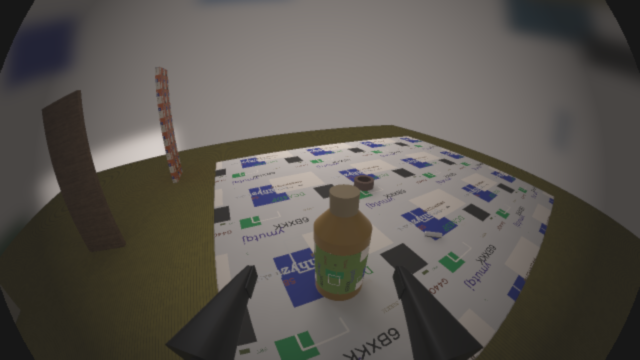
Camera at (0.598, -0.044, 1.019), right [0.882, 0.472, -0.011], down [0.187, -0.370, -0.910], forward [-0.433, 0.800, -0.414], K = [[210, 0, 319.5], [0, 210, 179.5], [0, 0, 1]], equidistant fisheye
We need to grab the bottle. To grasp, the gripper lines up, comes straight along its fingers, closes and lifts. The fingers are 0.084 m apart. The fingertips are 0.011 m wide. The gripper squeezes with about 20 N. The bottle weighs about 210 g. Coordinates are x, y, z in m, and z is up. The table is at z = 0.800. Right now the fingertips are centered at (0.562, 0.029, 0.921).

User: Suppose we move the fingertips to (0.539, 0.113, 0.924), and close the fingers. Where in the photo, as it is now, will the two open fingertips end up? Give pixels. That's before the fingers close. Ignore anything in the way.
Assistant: (299, 199) and (388, 198)

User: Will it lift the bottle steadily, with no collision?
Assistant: Yes.
